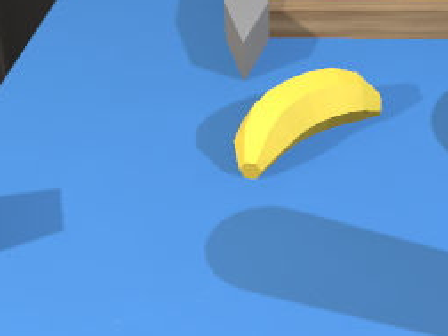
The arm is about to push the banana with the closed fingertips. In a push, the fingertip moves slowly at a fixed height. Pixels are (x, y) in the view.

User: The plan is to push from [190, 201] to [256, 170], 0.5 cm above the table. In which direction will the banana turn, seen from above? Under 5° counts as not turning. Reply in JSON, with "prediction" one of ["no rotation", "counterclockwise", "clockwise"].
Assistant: {"prediction": "no rotation"}
